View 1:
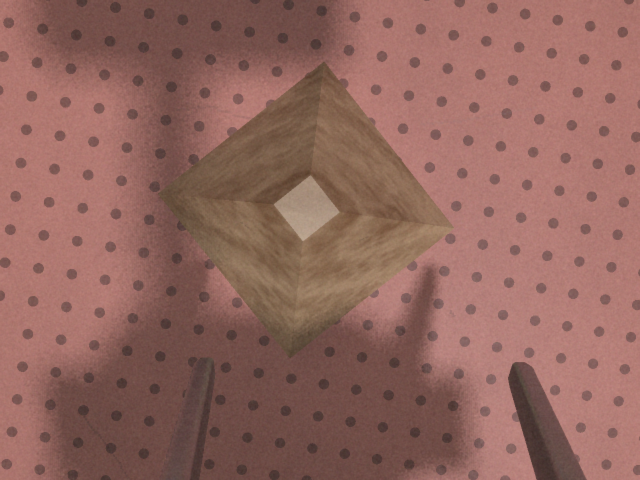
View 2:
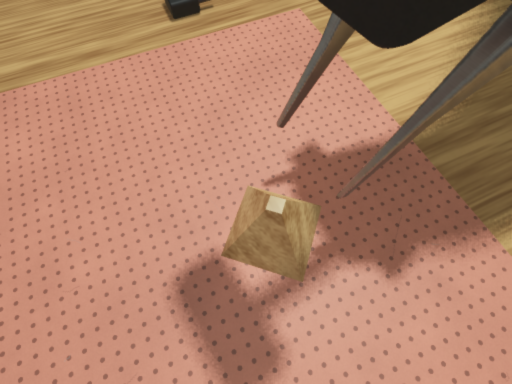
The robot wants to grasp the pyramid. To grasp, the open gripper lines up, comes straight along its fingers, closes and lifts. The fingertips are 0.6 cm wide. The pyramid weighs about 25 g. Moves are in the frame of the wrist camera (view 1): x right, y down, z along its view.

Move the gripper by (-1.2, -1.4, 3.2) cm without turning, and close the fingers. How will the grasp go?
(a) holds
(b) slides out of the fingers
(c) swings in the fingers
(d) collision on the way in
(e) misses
b
